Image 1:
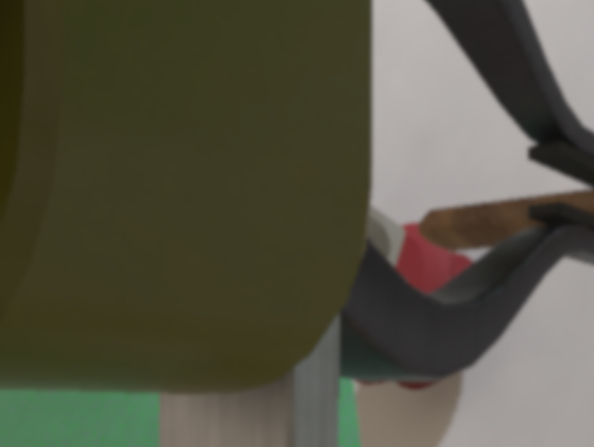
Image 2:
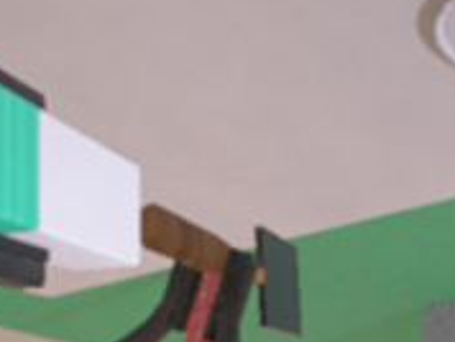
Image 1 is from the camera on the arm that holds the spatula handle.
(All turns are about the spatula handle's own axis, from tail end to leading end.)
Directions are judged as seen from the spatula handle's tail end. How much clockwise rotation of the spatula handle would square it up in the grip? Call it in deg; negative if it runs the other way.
-22

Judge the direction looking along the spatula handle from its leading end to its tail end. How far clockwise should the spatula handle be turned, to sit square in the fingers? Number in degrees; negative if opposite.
22

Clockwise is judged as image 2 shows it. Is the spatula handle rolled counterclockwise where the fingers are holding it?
Yes

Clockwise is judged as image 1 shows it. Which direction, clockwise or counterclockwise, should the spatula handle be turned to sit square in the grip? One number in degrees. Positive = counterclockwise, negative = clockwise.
22
